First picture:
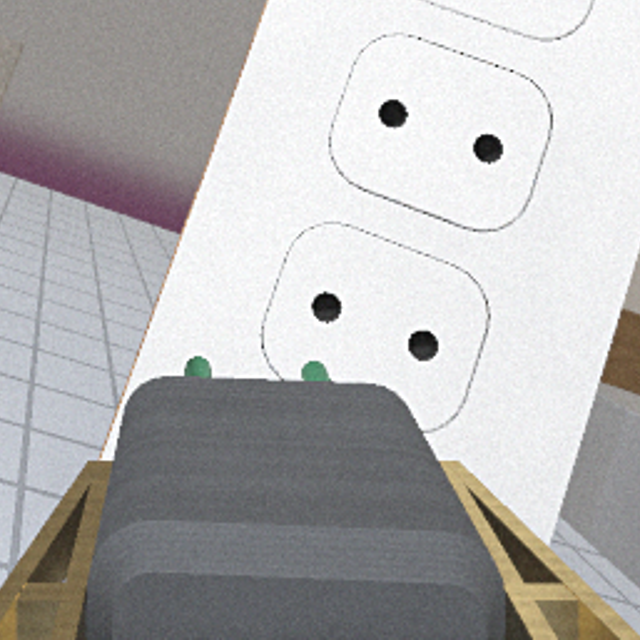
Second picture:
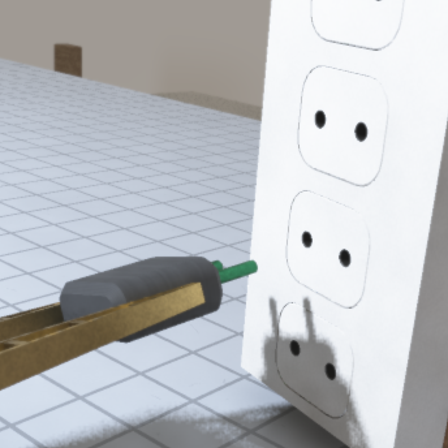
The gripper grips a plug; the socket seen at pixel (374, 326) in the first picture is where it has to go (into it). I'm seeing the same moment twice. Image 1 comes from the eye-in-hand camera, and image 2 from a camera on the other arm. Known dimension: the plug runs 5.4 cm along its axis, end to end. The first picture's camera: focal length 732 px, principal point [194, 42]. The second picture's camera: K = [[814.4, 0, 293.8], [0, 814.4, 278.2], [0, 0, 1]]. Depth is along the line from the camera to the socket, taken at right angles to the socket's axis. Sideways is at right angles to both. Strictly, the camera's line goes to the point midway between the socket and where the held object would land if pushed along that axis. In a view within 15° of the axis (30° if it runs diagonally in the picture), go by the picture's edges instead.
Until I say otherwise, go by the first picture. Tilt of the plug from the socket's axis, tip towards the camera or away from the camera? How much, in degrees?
8° towards
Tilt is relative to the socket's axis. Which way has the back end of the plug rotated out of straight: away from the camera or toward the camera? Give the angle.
Away from the camera, 8°
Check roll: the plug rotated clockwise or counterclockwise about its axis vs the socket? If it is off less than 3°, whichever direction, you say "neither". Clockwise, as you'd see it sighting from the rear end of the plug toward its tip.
Counterclockwise
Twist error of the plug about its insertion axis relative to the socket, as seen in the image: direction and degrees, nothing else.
counterclockwise 18°
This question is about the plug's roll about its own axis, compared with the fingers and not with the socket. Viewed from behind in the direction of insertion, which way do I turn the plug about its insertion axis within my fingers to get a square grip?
Anticlockwise
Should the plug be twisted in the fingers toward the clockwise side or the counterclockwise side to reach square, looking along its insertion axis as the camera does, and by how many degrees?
the counterclockwise side, 2 degrees
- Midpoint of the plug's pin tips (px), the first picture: [255, 370]
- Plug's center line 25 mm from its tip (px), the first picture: [269, 457]
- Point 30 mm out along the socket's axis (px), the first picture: [412, 379]
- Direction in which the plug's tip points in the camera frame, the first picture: [0.01, -0.01, 1.00]
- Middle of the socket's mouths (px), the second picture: [325, 248]
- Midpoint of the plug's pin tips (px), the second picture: [236, 265]
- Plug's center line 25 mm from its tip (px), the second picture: [172, 286]
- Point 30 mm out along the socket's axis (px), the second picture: [246, 260]
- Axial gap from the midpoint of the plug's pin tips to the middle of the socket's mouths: 0.0190 m
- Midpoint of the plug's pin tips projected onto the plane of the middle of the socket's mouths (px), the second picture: [283, 258]
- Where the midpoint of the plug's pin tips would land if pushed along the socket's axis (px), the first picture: [253, 337]
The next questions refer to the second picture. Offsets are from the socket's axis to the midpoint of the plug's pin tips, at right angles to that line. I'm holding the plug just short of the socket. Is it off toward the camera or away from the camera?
It's off away from the camera.
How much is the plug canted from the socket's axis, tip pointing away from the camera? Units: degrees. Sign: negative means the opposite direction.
2
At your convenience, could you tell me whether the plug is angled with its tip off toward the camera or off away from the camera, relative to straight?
Away
